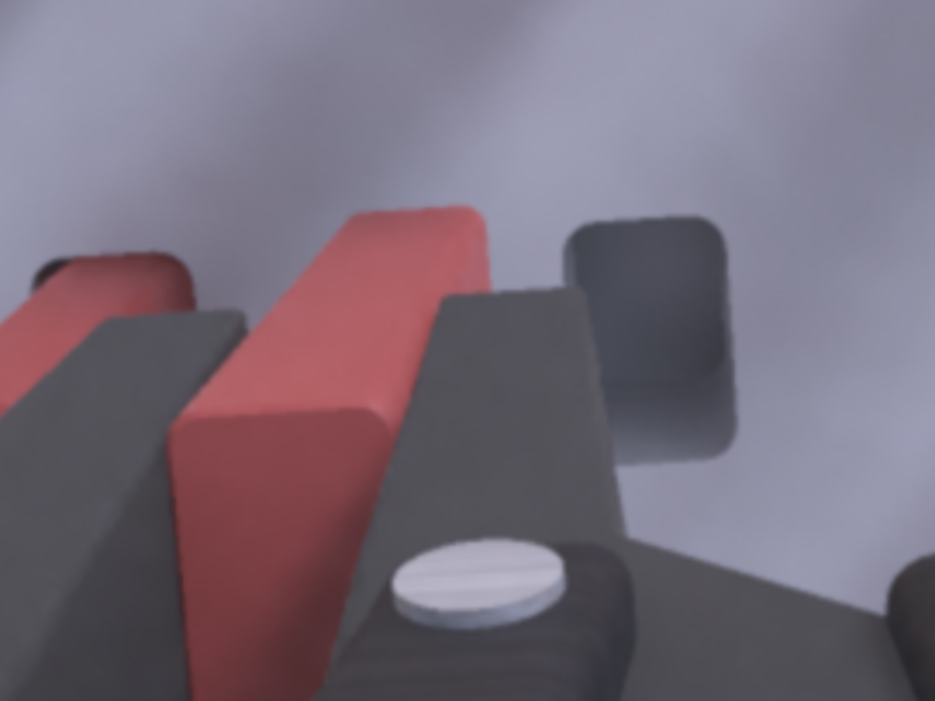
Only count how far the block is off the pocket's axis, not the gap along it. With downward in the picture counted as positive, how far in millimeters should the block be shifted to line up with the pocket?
+3.8 mm

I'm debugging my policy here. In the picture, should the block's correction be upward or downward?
Downward

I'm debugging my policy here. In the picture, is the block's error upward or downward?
Upward

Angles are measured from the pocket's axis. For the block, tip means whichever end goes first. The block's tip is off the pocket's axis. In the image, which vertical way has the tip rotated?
Down

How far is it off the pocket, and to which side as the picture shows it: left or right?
14.0 mm to the left

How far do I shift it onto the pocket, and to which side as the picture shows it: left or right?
14.0 mm to the right
